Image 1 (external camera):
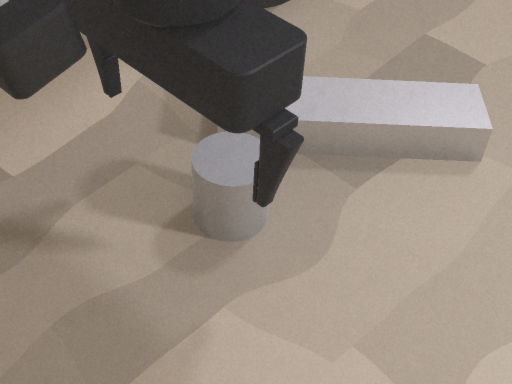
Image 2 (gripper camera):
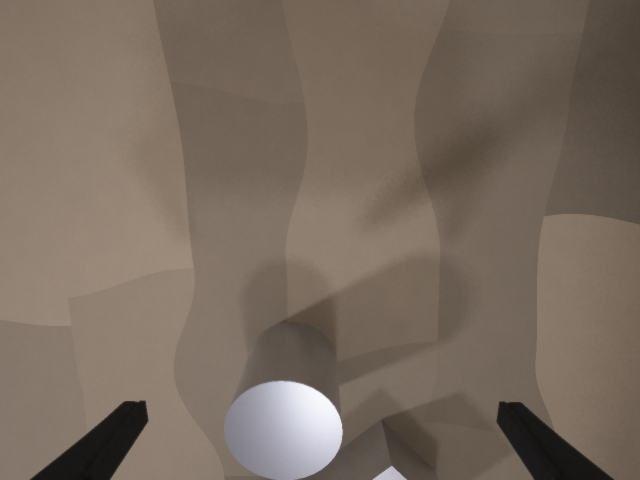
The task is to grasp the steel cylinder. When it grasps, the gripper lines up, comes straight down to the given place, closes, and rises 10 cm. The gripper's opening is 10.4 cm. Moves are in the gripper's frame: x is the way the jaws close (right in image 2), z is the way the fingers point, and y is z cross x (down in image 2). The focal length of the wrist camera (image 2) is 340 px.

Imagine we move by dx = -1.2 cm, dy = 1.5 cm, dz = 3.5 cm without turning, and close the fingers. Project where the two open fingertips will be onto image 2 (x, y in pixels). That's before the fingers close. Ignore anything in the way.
(164, 378) and (419, 379)

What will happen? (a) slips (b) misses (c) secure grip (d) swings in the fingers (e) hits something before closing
c
